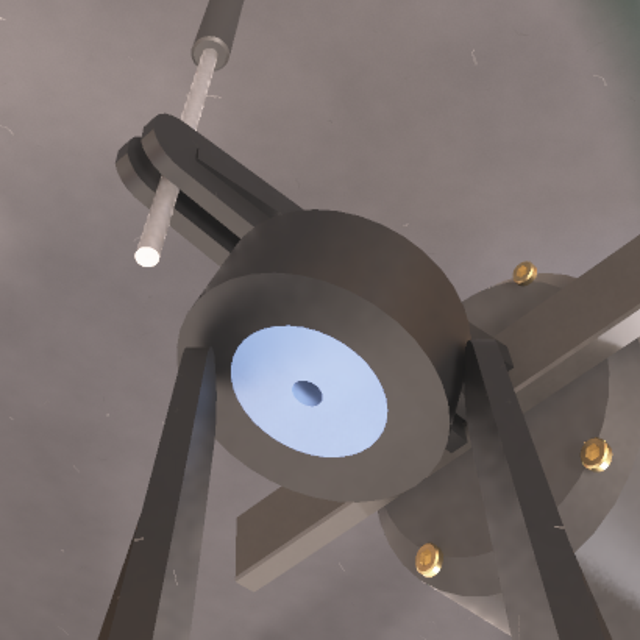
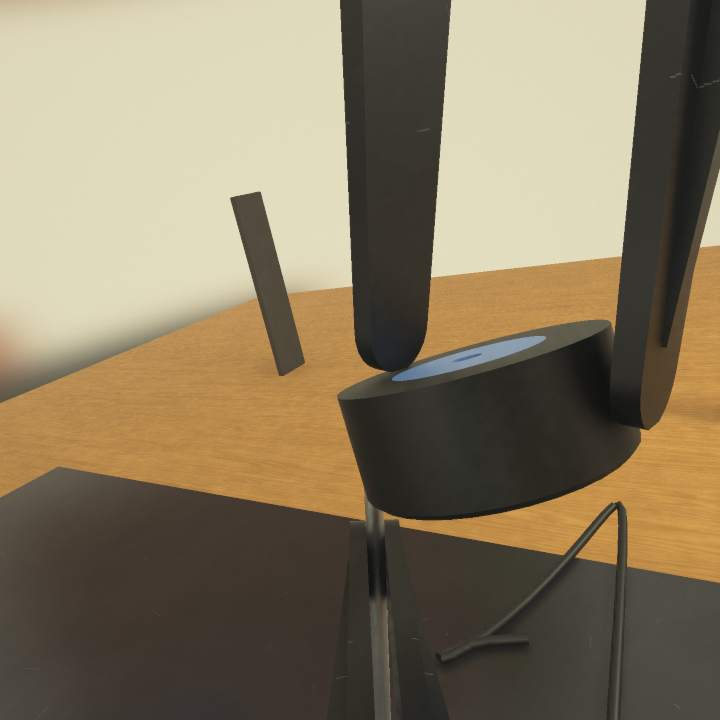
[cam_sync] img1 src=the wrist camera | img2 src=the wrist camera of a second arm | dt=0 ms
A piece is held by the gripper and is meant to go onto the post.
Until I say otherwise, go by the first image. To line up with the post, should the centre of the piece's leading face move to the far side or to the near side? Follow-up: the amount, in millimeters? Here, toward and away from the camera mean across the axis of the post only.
1.5 mm to the near side
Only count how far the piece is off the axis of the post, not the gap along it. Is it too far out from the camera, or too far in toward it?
Too far out from the camera, 1.5 mm.
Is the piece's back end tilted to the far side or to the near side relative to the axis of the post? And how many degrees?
4° to the far side
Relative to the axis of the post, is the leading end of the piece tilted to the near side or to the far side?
Near side
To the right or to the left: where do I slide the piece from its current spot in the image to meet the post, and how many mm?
To the left, 25.1 mm
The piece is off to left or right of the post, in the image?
Right
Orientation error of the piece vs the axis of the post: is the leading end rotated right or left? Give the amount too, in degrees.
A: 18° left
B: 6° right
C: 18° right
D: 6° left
C
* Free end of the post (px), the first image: [147, 257]
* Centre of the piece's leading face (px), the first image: [343, 317]
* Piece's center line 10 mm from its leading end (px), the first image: [316, 373]
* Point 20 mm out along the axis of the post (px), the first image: [112, 369]
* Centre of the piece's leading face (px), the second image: [497, 465]
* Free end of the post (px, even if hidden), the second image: [371, 441]
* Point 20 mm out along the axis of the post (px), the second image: [366, 315]
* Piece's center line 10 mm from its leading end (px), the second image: [474, 384]
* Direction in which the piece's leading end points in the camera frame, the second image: [0.28, 0.96, 0.05]
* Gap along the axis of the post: 5.3 mm
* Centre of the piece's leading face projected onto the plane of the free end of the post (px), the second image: [496, 505]
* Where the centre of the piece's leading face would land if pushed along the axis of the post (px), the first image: [342, 290]
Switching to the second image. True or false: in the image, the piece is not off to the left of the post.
True
